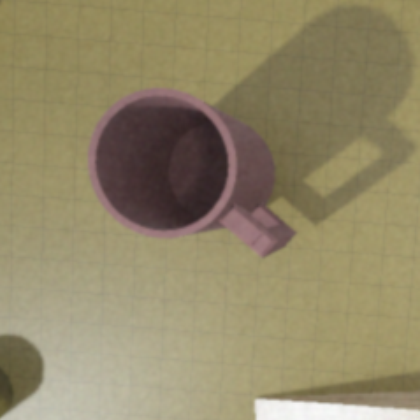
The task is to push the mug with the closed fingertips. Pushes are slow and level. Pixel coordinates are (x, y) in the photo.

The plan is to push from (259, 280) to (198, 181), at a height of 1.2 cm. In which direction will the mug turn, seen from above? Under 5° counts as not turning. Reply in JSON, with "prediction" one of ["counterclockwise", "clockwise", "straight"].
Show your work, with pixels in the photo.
In the photo, it goes mostly up.
The center of mass is at (208, 177). Projected to the push's height, it's at (223, 179).
The push's line passes left of the center of mass.
Pushing up, left of the center of mass, turns it clockwise.
Answer: {"prediction": "clockwise"}
